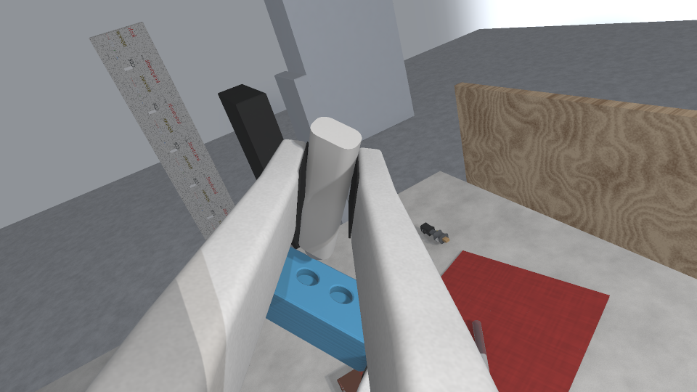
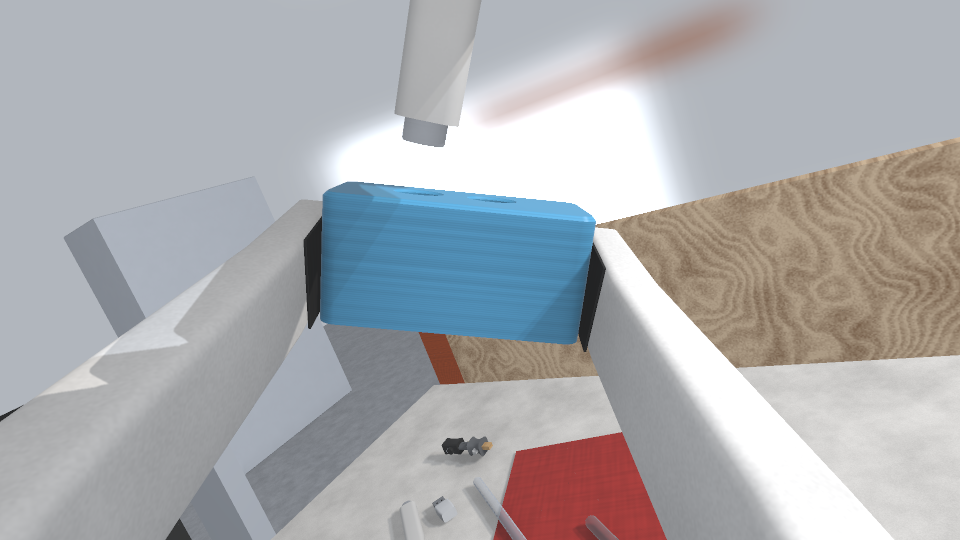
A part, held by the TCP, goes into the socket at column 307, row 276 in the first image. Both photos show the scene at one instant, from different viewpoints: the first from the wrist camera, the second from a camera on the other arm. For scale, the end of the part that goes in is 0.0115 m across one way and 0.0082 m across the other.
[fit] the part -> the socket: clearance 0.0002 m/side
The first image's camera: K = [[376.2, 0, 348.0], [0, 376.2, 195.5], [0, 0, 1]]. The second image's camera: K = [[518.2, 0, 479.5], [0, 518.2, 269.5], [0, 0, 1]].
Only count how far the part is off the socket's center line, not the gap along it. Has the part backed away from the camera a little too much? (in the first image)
Yes
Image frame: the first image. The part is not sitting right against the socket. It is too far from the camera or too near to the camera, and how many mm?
Too far from the camera, by 6.1 mm.
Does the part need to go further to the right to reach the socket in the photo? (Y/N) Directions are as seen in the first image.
N
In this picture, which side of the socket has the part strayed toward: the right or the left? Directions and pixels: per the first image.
It has strayed toward the right.
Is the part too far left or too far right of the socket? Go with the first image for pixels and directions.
right
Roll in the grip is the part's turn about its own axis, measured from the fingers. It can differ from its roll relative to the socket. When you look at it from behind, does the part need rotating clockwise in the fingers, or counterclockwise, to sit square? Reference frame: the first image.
counterclockwise
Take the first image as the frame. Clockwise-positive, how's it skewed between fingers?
+25°
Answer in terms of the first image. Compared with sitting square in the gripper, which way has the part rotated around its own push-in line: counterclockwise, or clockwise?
It has rotated clockwise, by 25 degrees.
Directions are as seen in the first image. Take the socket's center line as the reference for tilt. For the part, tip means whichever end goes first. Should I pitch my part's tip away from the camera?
No.
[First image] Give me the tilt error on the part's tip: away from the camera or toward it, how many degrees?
Away from the camera, 7°
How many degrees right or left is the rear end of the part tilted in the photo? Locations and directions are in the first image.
3° right.
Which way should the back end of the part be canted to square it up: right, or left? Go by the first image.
It should be canted left.
